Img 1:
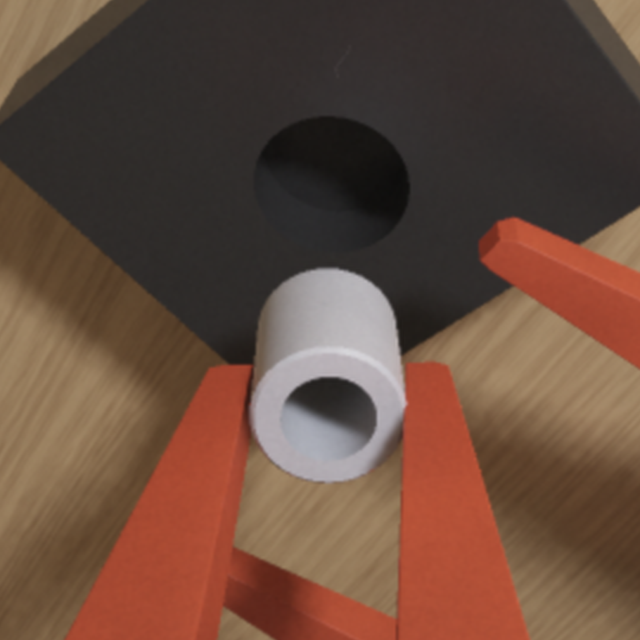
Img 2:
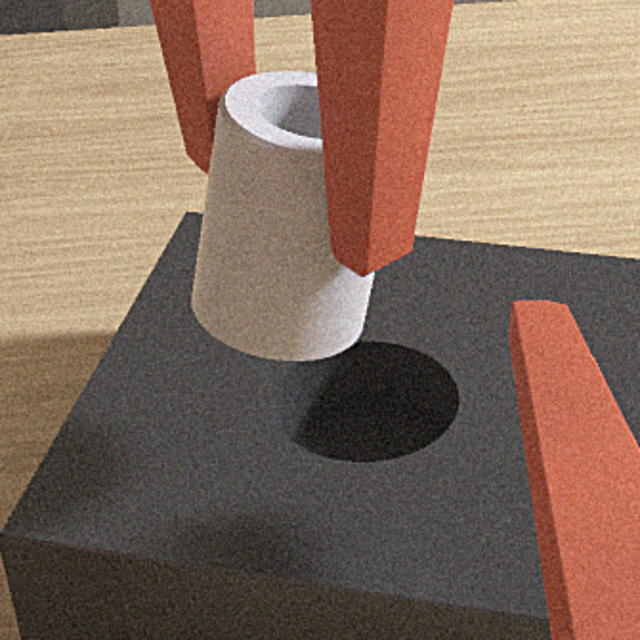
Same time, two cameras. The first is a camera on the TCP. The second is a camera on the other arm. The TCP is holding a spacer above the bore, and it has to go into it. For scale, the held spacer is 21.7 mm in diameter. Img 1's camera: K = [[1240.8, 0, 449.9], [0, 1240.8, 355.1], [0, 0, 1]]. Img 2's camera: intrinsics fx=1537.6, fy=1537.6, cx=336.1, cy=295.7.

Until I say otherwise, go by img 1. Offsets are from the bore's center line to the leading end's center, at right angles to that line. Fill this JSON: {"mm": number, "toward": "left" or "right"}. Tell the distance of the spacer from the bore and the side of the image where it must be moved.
{"mm": 2.2, "toward": "left"}

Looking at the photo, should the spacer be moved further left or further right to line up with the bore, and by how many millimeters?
Further left, 2.2 mm

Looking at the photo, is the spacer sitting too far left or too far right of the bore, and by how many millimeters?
Too far right, 2.2 mm

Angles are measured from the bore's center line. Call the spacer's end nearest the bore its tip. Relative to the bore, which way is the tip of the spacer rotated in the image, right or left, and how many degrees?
Left, 3 degrees

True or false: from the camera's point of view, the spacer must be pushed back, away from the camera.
False

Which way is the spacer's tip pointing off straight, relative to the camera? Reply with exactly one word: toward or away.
away

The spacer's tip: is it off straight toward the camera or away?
Away, by 12°.

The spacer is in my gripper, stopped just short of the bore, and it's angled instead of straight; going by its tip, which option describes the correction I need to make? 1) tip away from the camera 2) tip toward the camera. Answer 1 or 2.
2
